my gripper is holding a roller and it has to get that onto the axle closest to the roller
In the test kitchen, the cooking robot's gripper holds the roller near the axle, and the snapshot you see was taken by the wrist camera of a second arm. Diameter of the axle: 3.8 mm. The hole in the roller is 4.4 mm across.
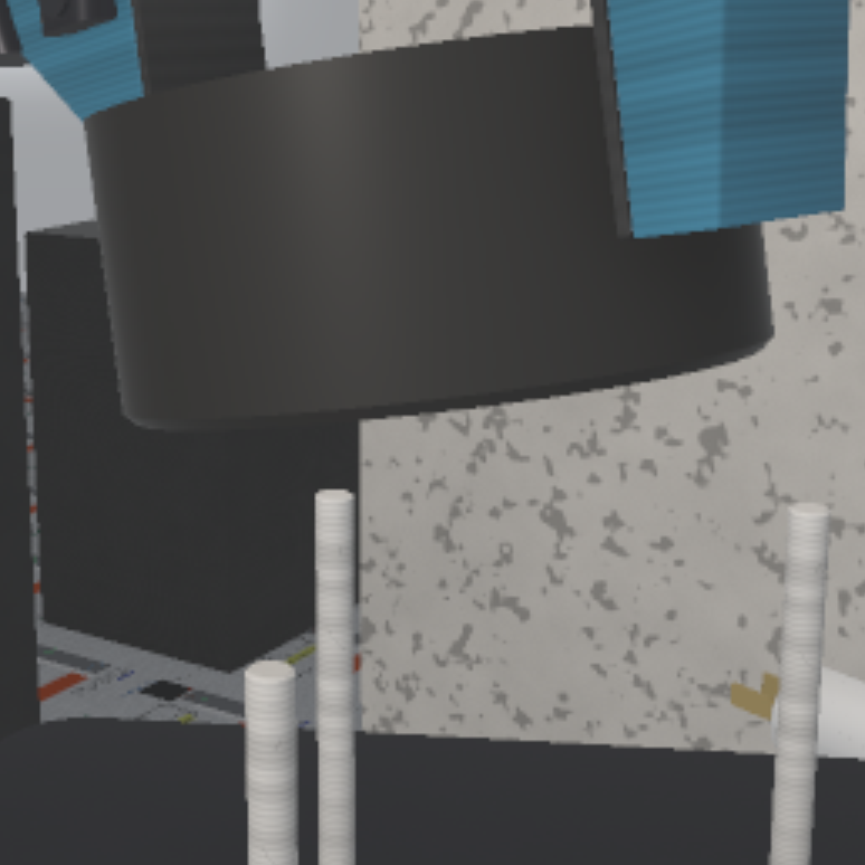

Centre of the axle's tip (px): (269, 668)
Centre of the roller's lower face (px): (441, 381)
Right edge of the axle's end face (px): (295, 668)
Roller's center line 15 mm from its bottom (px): (413, 154)
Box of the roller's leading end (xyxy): [126, 338, 775, 432]
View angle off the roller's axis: 85°
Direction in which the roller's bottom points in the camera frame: [0.13, 0.99, 0.06]
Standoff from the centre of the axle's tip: 24.5 mm
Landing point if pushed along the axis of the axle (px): (438, 727)
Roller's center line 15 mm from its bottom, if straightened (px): (442, 153)
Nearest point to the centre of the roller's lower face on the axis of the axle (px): (264, 350)
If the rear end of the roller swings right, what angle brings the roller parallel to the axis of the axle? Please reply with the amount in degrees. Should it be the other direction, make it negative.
7
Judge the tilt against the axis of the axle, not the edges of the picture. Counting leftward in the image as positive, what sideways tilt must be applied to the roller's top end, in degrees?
-7°
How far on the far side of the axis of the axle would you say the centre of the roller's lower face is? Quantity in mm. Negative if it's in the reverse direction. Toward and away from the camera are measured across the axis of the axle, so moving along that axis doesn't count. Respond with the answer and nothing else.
-10.2
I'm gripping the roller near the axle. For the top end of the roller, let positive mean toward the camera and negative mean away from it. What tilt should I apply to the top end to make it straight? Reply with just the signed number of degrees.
9
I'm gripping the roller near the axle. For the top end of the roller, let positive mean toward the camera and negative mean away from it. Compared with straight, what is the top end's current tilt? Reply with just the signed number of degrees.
-9
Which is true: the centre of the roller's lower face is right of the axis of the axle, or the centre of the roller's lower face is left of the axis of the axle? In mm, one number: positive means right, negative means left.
12.1
